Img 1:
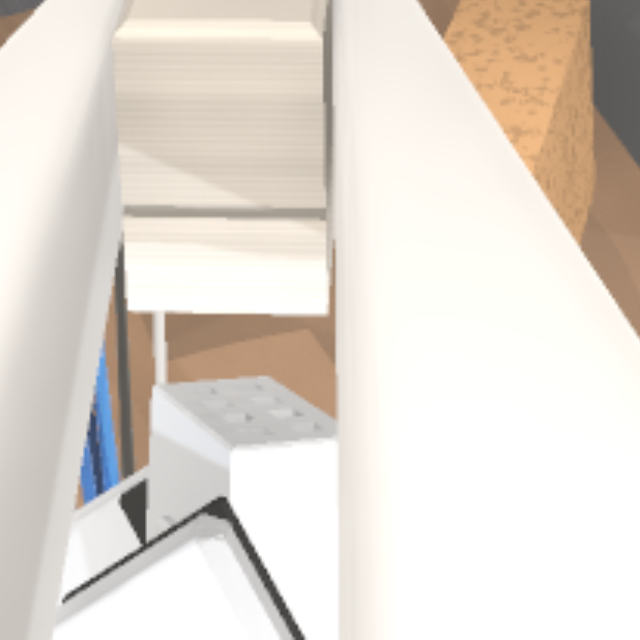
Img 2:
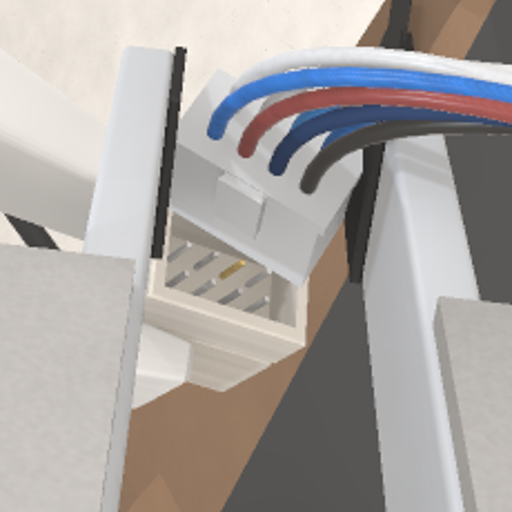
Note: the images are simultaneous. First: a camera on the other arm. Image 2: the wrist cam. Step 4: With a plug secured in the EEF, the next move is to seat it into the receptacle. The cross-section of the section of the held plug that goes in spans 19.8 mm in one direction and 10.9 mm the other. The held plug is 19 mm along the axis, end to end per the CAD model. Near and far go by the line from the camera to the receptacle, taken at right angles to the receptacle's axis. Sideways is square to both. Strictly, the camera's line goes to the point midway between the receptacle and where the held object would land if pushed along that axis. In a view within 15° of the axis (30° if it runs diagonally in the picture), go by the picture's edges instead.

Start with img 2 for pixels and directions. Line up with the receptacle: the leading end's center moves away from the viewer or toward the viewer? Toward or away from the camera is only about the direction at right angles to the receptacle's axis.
Away

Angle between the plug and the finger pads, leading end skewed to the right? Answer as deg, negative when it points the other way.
0

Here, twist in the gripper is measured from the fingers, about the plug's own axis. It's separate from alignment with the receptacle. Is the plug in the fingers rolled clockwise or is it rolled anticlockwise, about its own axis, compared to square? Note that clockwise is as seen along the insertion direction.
Clockwise

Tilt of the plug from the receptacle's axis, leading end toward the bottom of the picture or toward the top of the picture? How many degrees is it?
17° down

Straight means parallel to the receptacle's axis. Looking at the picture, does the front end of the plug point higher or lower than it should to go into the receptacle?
lower

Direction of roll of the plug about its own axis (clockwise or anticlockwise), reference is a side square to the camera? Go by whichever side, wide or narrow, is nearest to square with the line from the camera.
Clockwise

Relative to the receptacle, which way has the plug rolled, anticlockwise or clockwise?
Clockwise

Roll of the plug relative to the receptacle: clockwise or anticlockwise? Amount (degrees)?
26° clockwise

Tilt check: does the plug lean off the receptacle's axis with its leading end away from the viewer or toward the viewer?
Away

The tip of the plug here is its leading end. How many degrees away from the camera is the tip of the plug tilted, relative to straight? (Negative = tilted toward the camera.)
19°

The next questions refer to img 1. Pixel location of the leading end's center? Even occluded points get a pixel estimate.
(252, 408)

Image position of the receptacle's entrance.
(243, 224)

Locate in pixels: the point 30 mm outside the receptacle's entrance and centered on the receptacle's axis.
(253, 525)

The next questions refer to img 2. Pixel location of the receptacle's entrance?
(234, 268)

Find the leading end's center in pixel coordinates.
(254, 215)

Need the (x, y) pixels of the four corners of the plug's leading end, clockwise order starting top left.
(210, 145), (342, 222), (300, 289), (166, 208)

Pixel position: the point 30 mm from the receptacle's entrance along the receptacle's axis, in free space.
(358, 184)

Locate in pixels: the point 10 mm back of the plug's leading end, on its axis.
(262, 179)

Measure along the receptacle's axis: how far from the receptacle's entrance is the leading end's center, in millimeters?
14 mm

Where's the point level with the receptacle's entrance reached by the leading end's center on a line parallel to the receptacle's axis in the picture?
(202, 252)

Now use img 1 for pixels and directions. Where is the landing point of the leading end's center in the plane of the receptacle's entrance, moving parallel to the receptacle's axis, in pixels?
(247, 261)
